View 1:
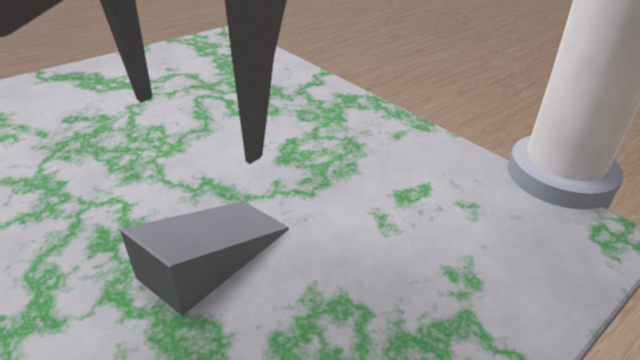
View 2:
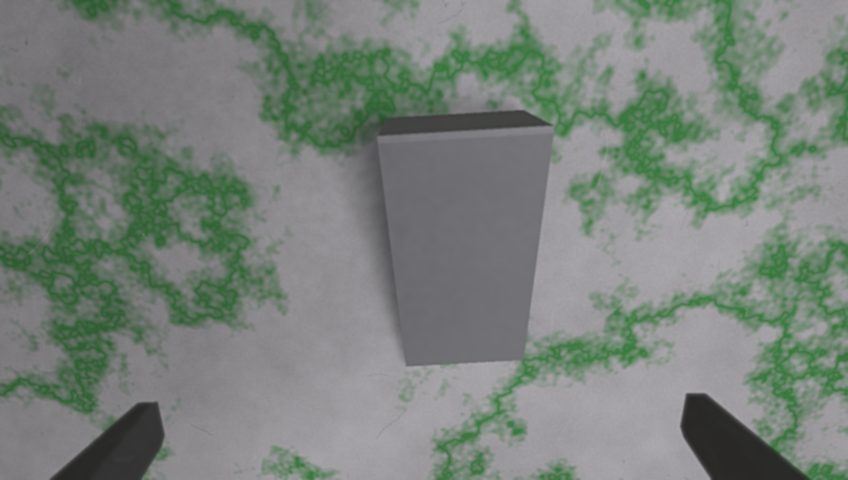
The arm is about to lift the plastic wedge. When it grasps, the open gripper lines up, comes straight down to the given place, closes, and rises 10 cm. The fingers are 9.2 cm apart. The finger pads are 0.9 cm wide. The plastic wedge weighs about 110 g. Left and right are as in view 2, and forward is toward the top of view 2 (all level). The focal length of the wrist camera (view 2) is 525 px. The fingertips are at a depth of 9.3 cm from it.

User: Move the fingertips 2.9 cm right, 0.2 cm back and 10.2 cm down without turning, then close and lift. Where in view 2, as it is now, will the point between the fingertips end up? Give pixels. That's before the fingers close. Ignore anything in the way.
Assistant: [500, 236]

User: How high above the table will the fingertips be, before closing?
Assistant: 1.3 cm

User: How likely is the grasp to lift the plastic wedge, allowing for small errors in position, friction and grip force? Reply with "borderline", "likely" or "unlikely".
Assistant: likely

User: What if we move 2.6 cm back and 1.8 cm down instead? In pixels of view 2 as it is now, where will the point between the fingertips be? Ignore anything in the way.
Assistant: [422, 457]

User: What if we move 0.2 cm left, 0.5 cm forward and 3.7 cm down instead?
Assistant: [415, 297]
